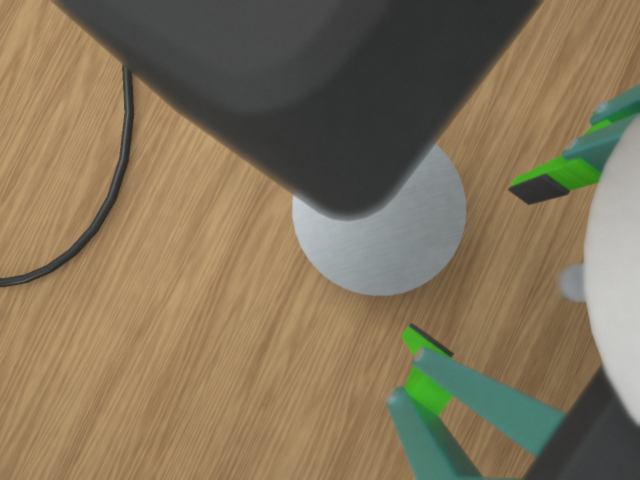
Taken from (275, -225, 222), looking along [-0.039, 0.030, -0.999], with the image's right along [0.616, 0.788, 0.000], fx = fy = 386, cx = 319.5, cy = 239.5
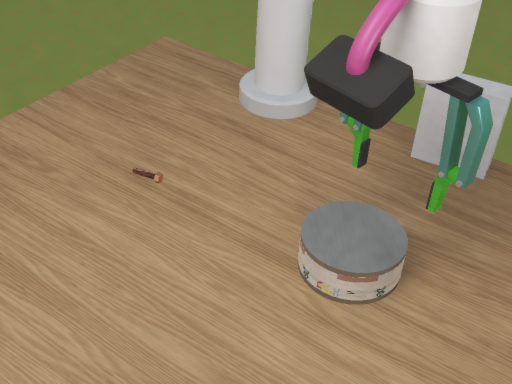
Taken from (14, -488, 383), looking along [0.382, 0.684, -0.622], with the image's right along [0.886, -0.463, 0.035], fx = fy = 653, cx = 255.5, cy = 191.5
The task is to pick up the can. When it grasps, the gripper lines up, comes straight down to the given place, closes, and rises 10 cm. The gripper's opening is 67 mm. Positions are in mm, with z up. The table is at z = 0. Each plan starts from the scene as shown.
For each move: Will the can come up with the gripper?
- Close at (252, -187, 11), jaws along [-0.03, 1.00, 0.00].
No
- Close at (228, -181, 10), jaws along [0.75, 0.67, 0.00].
No
